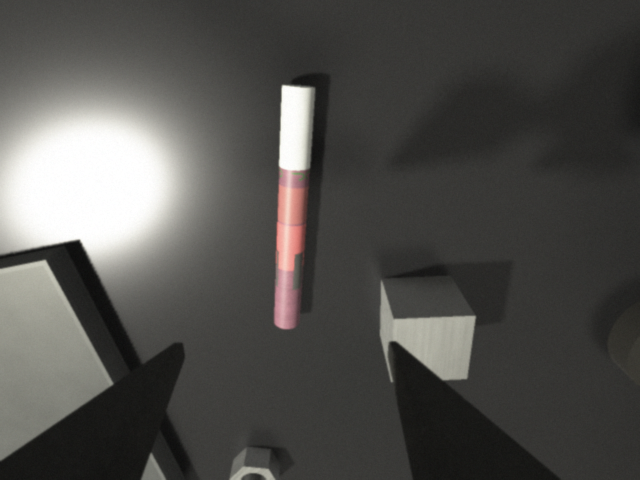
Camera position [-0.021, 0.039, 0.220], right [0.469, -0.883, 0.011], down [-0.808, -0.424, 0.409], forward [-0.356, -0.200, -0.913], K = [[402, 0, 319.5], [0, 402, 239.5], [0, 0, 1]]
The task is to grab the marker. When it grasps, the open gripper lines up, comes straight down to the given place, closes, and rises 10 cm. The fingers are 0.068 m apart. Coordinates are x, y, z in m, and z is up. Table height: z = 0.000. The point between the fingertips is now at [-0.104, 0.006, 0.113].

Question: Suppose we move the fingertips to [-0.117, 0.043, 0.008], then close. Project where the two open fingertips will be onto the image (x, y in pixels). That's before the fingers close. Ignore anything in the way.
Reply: [170, 219] and [291, 219]

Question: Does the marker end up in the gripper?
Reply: No
